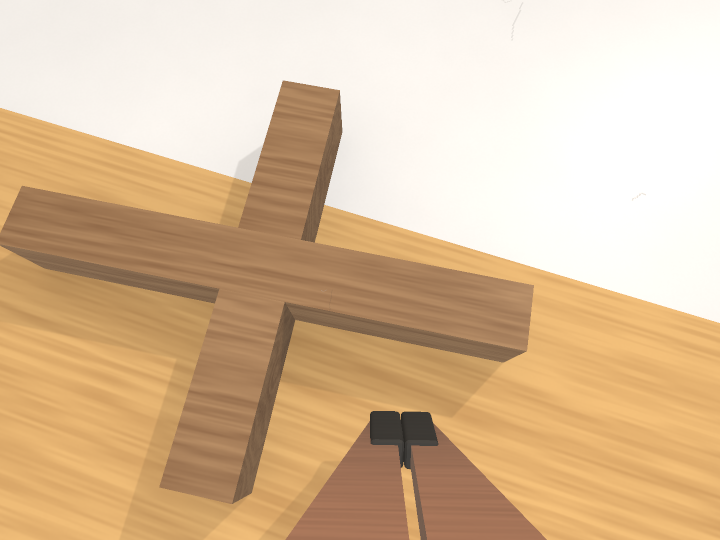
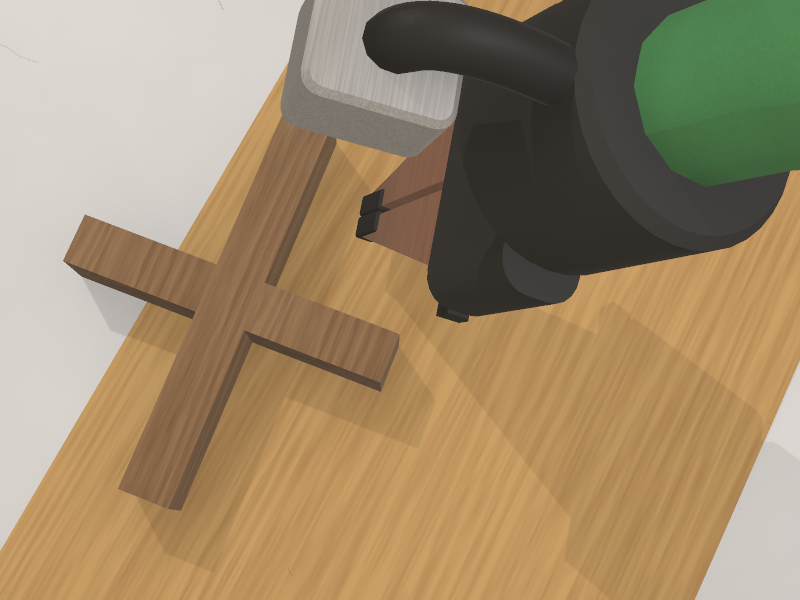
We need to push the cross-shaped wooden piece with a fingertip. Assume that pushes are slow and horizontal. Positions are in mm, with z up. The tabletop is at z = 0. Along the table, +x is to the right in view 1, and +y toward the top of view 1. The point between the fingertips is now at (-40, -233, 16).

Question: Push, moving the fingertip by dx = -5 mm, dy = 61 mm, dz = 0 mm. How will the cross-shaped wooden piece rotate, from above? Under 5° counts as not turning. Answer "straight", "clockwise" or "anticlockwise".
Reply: anticlockwise
